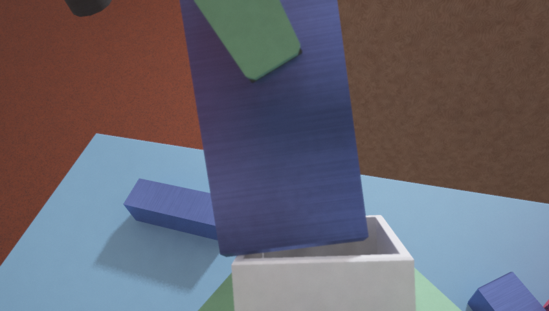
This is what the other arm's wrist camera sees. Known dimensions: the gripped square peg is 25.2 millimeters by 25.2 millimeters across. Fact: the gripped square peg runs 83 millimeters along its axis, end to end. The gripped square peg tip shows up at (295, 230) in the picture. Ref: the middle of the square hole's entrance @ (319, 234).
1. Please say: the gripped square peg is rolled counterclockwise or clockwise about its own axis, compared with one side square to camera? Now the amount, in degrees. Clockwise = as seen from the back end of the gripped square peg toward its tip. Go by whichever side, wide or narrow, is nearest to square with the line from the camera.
clockwise, 4°
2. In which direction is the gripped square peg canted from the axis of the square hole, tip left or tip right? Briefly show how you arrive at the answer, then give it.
Tip at (295, 230)
30 mm back along its center line: (273, 79)
If it were straight, that would be at (286, 78)
The difference has a component of 12.9 px left
At about 5.15 px/mm, that's 12.9 / 5.15 = 2.5 mm
Its back end leans asin(2.5 / 30) = 5° that way, so its tip points right
Answer: right
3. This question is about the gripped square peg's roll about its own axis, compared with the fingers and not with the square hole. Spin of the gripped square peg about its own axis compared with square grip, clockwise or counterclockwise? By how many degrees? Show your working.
Across its tip, its midline runs from (238, 237) to (355, 223)
Square in the fingers, that would run from (238, 237) to (355, 223)
So it's rolled about 0°
Answer: 0°
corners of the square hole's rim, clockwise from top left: (262, 221), (375, 216), (400, 254), (243, 258)
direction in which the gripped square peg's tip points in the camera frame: [0.15, 0.99, 0.07]
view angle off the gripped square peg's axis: 75°
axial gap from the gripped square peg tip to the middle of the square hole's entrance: 1.1 mm
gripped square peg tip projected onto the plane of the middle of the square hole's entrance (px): (296, 235)
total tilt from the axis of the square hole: 5°
